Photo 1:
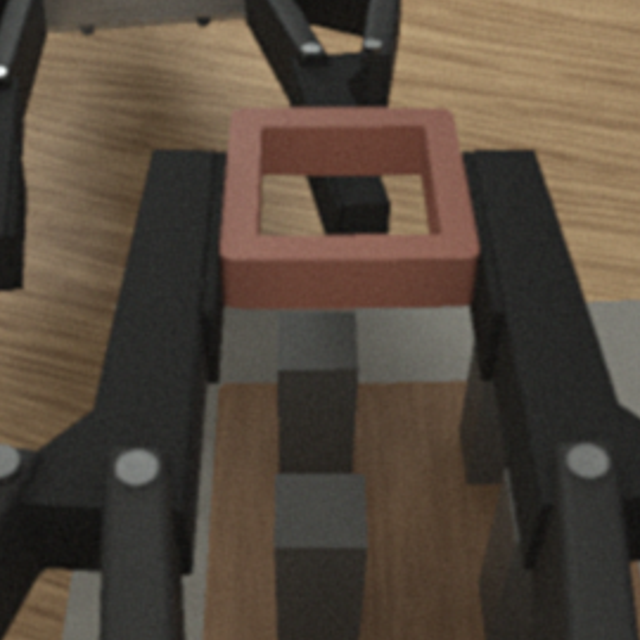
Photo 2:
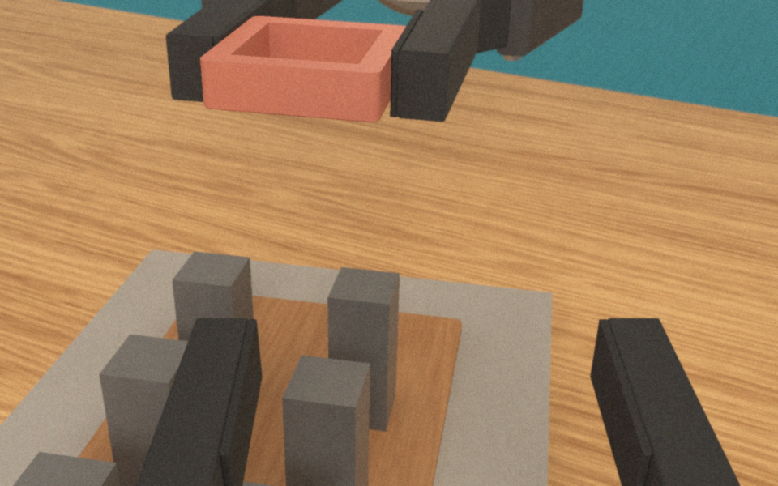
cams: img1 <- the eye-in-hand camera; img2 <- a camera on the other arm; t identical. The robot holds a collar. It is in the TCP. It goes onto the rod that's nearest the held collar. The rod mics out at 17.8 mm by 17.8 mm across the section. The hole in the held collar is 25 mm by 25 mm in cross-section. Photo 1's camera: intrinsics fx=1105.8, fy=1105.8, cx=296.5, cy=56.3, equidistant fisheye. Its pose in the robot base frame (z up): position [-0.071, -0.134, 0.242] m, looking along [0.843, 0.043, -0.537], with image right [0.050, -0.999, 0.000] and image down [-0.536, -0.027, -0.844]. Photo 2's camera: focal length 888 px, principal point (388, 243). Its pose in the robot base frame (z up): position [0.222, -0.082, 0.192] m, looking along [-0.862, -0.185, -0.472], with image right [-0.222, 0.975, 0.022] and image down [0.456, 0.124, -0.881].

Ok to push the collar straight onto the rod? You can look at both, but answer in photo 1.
Yes. It's lined up and straight, so guide it straight on.

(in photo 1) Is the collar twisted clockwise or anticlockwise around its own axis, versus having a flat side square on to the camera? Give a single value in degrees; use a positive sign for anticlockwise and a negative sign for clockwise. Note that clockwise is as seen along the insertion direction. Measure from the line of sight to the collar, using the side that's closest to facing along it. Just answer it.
+3
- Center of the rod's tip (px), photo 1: (320, 510)
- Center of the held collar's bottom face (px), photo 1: (344, 227)
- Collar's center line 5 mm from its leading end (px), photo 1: (345, 202)
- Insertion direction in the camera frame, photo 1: [0.00, 0.84, 0.54]
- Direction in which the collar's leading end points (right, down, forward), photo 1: [0.00, 0.84, 0.54]
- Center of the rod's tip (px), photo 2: (327, 380)
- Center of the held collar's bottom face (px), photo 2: (311, 87)
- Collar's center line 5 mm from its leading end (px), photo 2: (311, 64)
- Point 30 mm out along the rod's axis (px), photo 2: (326, 274)
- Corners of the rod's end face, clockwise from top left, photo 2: (301, 355), (370, 363), (355, 407), (282, 397)
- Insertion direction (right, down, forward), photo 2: [-0.02, 0.88, 0.47]
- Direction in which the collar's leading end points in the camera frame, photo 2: [-0.02, 0.88, 0.47]
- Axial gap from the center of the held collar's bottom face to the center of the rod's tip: 74.2 mm
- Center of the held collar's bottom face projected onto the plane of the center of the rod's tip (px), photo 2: (317, 379)
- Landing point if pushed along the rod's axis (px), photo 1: (333, 509)
